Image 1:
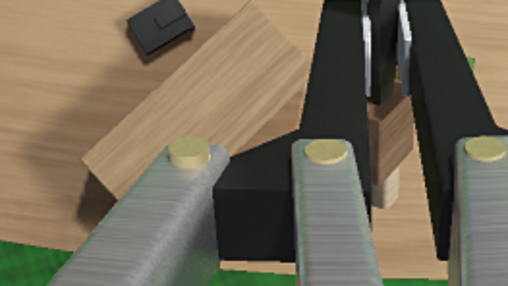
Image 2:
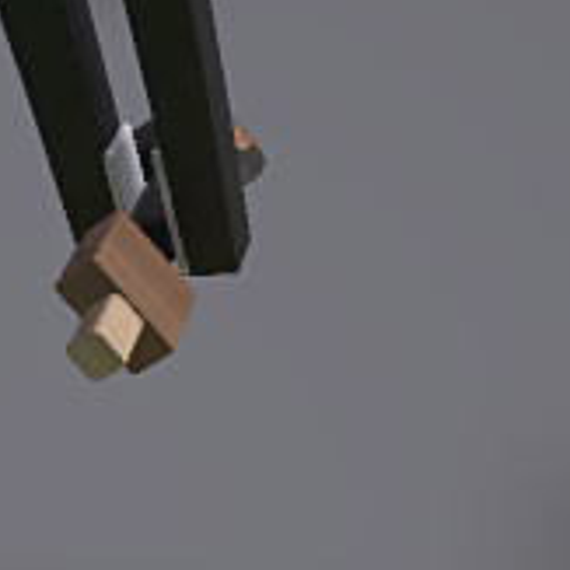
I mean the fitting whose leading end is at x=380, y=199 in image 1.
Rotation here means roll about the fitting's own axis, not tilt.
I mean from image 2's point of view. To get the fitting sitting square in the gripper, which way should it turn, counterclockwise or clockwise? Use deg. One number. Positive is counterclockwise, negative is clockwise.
-28.3

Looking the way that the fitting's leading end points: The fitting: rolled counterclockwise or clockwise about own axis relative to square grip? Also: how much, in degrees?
clockwise, 28.3°

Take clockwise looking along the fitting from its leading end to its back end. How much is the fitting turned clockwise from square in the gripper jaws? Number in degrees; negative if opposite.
-28.3

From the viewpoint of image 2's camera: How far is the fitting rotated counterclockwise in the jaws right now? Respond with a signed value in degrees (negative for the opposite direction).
28.3
